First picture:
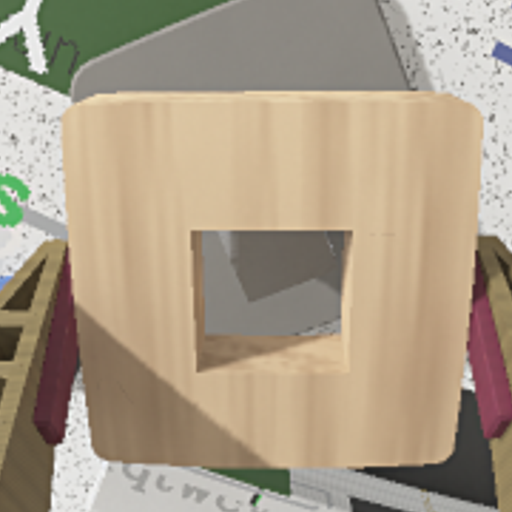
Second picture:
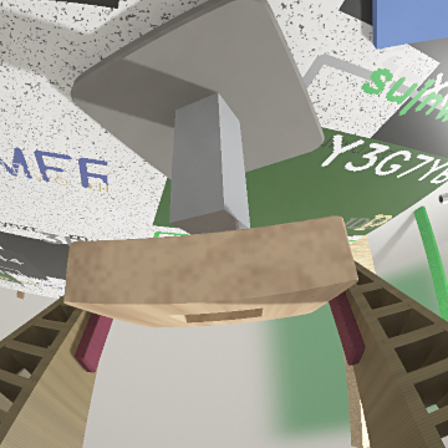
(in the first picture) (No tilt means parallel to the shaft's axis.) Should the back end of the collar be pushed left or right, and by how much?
Right, 2.0°
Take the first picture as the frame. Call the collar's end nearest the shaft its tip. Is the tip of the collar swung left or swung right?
It's swung right.
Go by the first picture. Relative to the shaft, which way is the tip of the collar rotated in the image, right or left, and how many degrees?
Right, 2.0 degrees
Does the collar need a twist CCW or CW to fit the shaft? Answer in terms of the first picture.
It needs a 21.5° twist CCW.
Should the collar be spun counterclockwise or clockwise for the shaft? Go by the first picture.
Counterclockwise
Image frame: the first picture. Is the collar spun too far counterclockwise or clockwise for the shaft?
Clockwise
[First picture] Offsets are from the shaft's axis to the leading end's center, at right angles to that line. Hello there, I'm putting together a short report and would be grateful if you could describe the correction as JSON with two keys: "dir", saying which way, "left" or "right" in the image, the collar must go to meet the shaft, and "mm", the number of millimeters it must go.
{"dir": "right", "mm": 0.8}
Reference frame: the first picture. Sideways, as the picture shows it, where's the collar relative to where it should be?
Too far left
